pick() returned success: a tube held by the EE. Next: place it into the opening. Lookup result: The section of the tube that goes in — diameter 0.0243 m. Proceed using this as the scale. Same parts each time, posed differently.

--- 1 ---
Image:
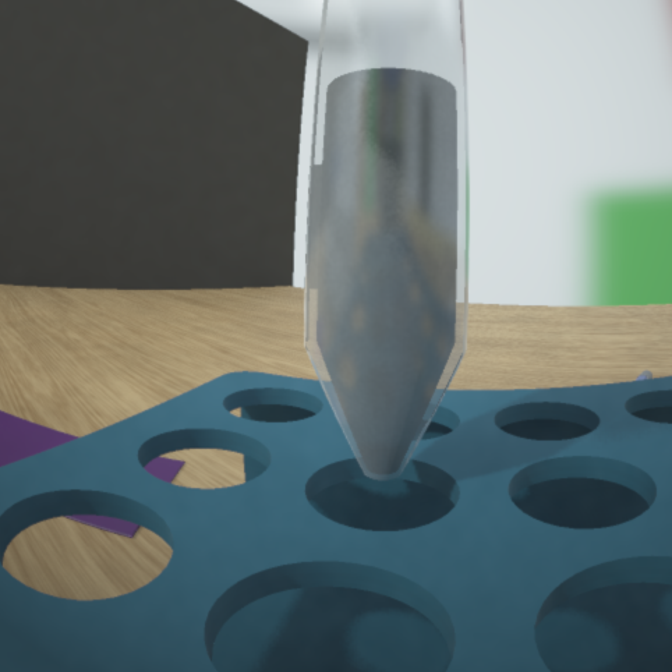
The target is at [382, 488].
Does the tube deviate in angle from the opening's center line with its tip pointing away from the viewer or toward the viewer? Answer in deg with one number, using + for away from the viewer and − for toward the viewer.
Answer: 0.0

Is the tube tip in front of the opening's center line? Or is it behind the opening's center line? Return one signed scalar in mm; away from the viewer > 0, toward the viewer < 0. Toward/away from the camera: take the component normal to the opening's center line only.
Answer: 0.2

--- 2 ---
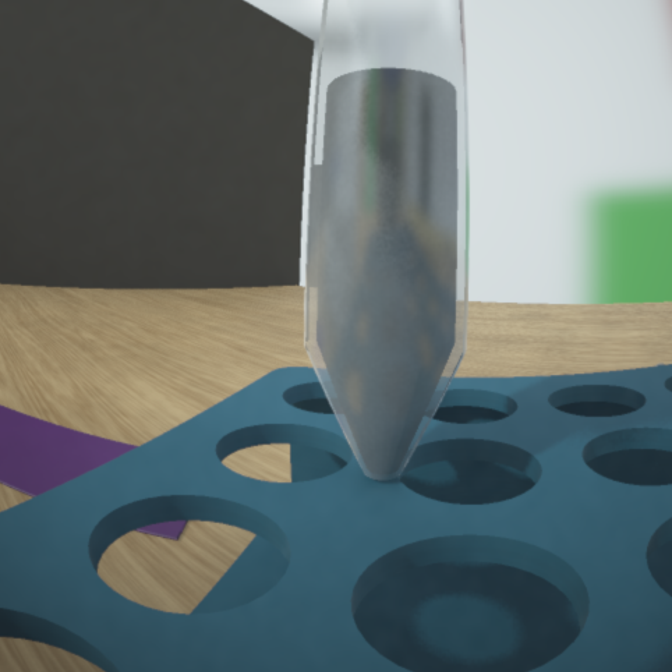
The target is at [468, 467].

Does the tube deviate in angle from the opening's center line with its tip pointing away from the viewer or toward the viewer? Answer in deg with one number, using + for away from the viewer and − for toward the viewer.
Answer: 0.0

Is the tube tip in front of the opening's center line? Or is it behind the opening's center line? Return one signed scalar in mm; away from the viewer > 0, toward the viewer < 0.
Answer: -4.7

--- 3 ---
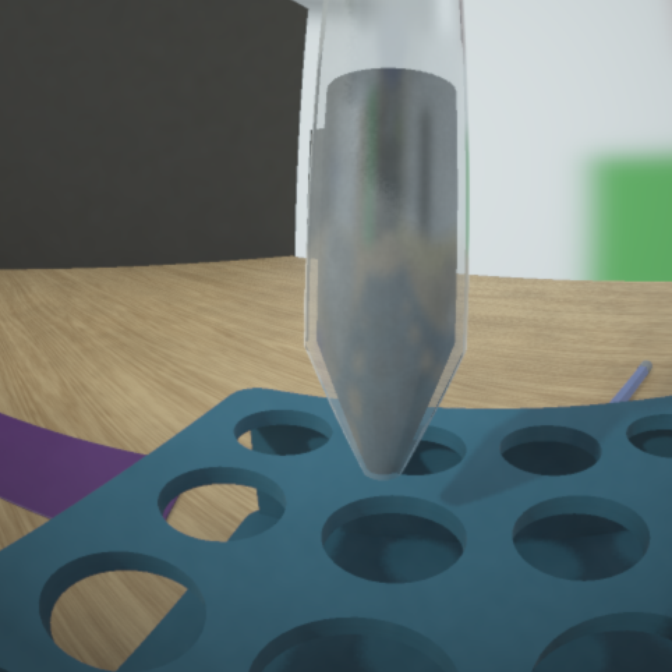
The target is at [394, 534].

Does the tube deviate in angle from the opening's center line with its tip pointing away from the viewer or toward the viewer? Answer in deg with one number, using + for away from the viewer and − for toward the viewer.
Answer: -5.0

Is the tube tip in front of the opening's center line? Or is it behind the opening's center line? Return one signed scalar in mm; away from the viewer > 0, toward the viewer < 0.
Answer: 0.4
